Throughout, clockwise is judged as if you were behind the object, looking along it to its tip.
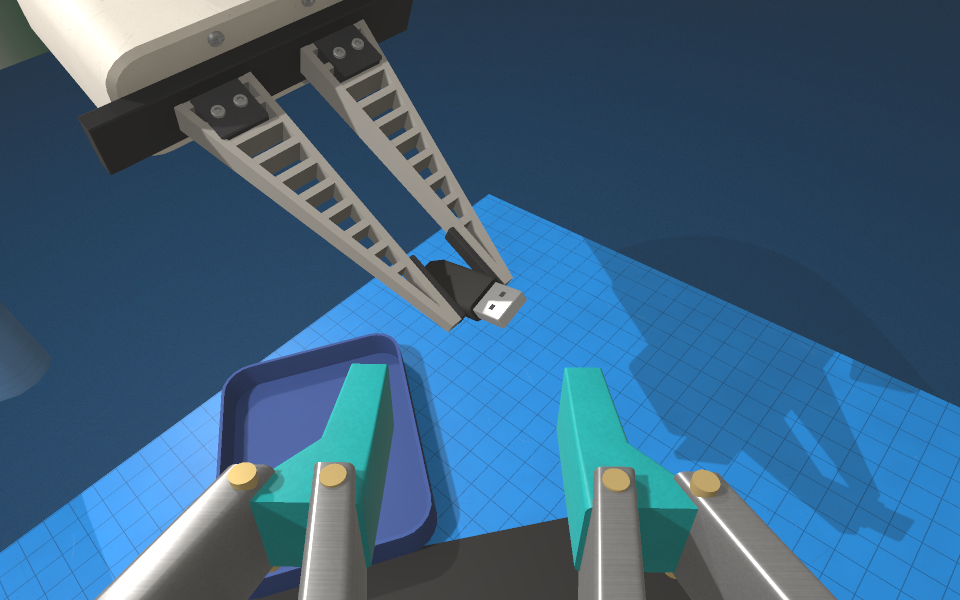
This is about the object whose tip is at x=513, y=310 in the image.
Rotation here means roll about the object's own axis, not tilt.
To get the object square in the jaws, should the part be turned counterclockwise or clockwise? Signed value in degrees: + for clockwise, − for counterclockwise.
-14
